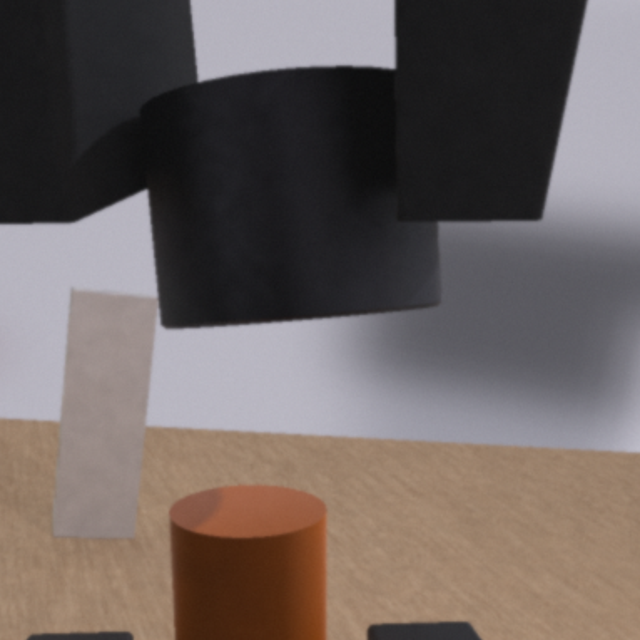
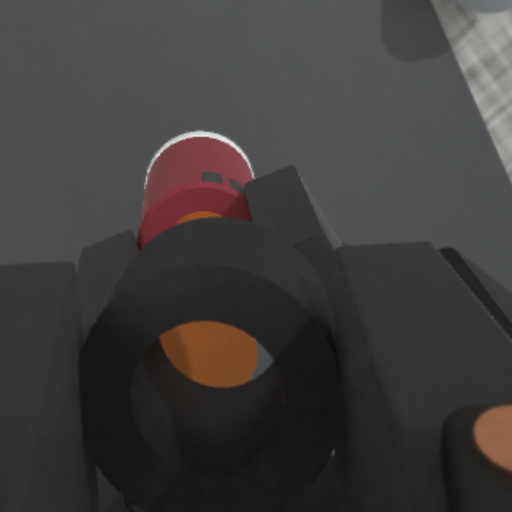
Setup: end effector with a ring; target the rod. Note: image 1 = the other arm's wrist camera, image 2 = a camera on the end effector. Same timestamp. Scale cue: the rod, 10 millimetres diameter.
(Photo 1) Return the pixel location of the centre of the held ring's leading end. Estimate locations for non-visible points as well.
(301, 316)
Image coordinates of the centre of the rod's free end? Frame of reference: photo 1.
(247, 509)
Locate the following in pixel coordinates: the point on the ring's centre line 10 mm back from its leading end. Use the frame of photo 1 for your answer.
(289, 167)
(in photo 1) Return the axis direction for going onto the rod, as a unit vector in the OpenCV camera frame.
[0.02, 0.97, 0.24]
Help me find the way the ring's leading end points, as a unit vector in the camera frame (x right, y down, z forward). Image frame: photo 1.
[0.08, 0.99, 0.13]
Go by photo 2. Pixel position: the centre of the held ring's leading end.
(220, 325)
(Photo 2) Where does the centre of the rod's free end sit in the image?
(207, 355)
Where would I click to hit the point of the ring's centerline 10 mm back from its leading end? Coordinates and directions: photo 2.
(211, 373)
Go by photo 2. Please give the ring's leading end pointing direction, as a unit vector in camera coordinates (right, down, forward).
[0.08, -0.04, 1.00]
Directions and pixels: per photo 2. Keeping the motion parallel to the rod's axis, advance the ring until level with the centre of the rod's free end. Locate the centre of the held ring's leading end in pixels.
(216, 275)
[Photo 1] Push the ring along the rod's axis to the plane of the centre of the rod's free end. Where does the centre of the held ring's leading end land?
(302, 473)
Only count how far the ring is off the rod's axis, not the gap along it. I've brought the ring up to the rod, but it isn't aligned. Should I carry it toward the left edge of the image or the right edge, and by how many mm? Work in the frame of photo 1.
The left edge, 4 mm
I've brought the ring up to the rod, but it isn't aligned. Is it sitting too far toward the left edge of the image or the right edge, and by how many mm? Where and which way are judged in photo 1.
The right edge, 4 mm
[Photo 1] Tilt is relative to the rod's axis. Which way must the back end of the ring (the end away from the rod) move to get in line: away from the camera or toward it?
Toward it
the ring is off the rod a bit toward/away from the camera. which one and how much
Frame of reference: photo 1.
away, 8 mm
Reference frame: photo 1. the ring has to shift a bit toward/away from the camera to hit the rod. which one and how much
toward, 8 mm
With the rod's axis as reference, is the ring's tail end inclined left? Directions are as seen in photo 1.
yes
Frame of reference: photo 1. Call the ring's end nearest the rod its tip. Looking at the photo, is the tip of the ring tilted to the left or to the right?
To the right.
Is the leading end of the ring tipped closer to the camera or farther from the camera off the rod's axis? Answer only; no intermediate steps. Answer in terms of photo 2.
farther
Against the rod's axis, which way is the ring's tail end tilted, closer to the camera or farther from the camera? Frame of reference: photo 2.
closer
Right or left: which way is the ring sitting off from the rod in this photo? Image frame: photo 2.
right
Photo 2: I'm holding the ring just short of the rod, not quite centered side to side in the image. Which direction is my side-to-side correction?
Leftward.
